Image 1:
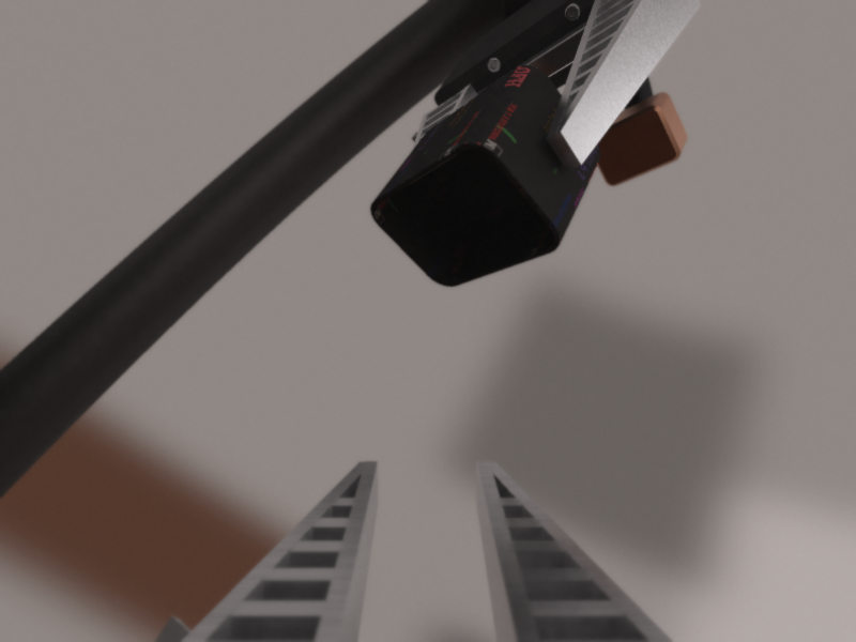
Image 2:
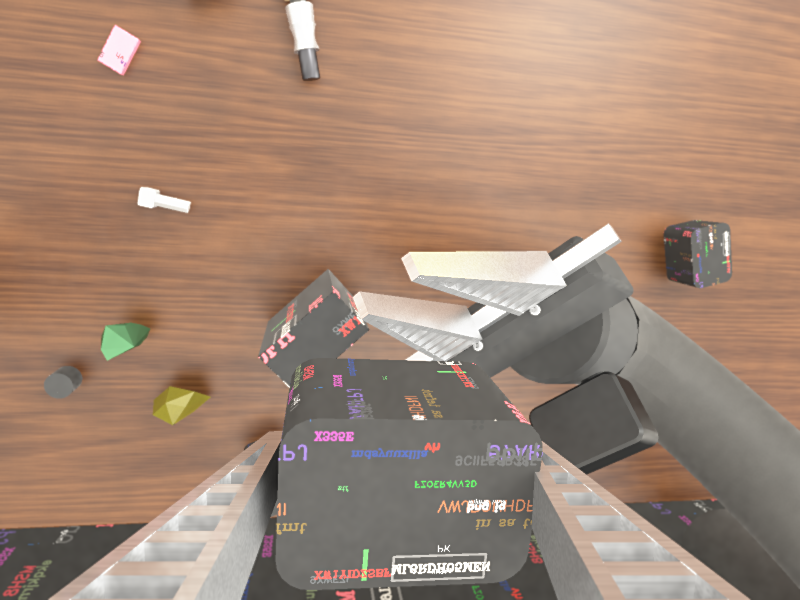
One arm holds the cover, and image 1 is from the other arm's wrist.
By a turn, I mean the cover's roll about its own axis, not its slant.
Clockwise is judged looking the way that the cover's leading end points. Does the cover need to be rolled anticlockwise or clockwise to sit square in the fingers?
Anticlockwise
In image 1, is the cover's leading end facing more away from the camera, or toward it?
Toward
